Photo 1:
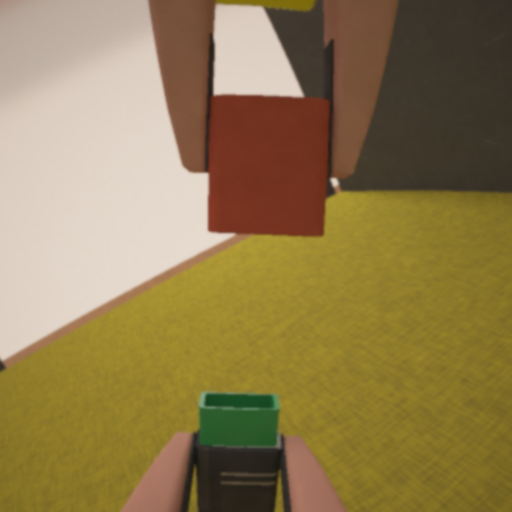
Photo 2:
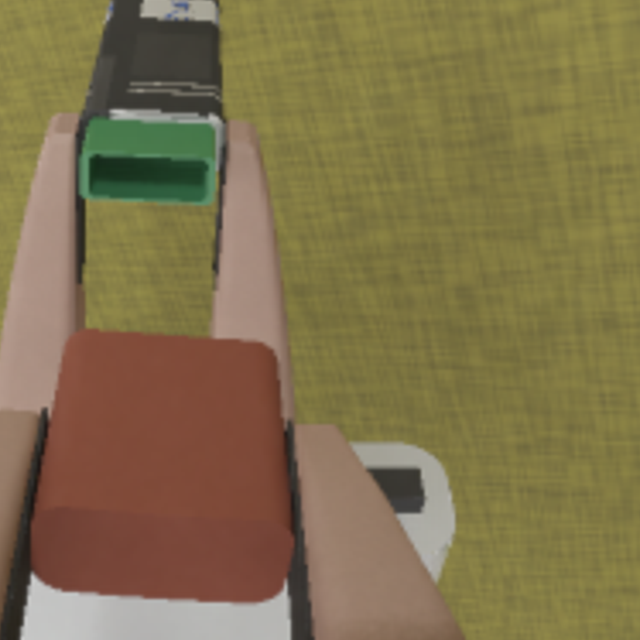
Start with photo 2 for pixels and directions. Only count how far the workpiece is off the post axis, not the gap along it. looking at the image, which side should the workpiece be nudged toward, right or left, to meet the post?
left
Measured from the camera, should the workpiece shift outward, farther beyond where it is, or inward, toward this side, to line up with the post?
Inward
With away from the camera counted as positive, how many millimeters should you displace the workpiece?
-3 mm
